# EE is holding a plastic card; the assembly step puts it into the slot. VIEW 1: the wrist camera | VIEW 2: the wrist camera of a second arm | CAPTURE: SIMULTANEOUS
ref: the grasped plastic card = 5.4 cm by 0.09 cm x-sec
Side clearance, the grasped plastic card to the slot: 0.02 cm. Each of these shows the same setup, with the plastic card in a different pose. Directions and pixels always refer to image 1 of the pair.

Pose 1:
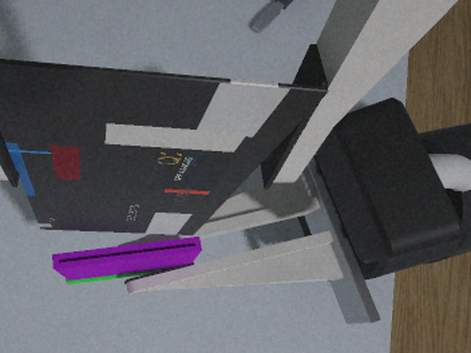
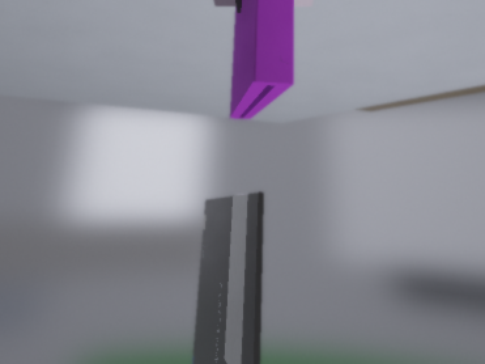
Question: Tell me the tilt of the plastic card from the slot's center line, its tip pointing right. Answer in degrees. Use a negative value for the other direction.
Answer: -7

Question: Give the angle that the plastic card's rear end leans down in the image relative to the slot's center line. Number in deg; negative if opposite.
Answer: -2

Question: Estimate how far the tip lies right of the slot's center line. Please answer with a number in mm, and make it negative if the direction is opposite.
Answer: -2.6

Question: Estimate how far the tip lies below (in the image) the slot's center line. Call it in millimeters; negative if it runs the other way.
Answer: -4.1

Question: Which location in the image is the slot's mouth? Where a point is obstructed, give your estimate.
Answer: [127, 252]

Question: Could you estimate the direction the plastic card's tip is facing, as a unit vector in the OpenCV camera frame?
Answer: [-0.13, 0.31, 0.94]

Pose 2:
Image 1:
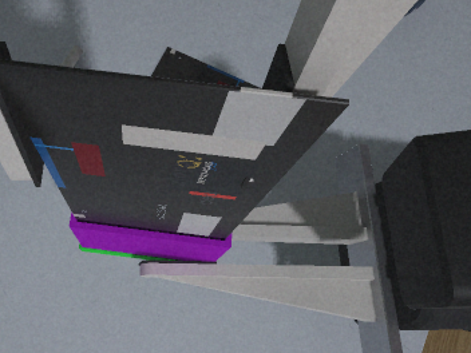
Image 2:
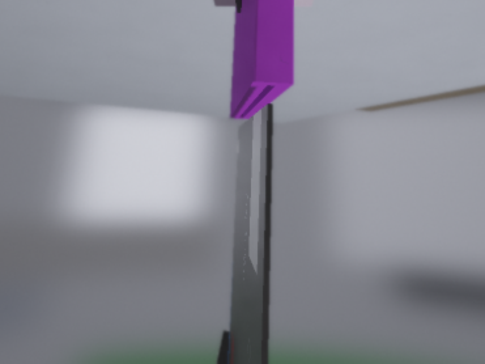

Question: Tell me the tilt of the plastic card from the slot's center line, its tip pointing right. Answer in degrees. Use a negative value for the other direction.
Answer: 0

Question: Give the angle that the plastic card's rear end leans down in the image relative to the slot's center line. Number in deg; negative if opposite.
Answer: 0

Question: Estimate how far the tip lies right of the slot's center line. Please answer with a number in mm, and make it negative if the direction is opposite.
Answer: 0.0

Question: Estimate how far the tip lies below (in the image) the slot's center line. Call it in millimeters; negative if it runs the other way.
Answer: -0.1

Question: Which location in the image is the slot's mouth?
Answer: [150, 229]

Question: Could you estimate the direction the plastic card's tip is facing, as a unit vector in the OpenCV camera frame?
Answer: [0.00, 0.28, 0.96]

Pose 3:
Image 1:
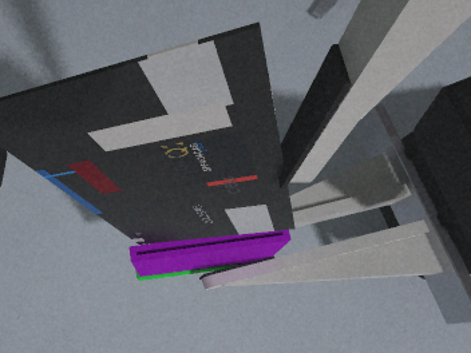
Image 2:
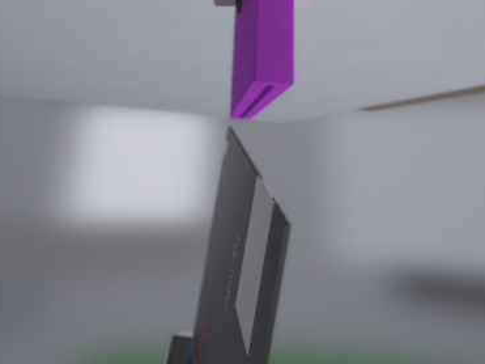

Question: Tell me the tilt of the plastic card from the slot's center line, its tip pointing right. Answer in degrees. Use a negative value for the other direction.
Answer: +18

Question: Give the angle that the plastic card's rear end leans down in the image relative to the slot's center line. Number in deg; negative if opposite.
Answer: -4

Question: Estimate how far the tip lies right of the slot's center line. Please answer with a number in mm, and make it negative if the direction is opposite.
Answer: +0.1

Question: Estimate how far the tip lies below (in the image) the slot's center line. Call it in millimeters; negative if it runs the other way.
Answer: 0.0

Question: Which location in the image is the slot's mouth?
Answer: [208, 243]

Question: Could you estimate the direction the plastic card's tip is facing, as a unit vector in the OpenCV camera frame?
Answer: [0.39, 0.34, 0.86]
